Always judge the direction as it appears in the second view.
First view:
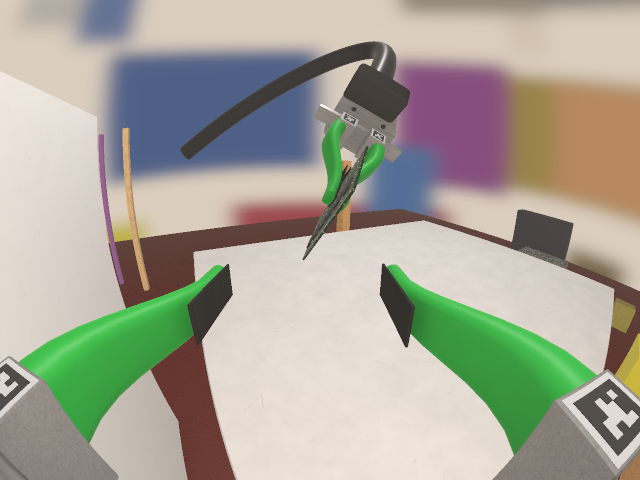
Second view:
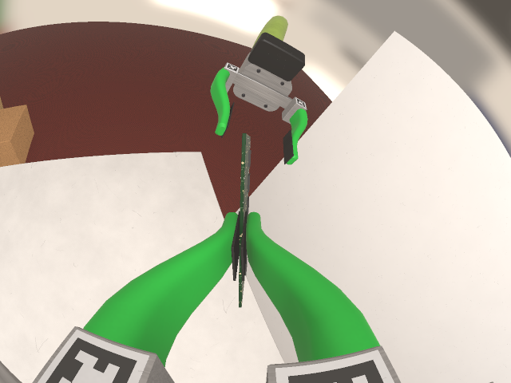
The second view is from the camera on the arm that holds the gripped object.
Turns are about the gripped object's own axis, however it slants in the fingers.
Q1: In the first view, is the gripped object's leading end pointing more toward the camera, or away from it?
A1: toward

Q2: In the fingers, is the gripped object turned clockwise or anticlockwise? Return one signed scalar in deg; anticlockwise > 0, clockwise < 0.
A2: -3

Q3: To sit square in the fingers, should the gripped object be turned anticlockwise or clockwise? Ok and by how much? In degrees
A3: anticlockwise, 3°
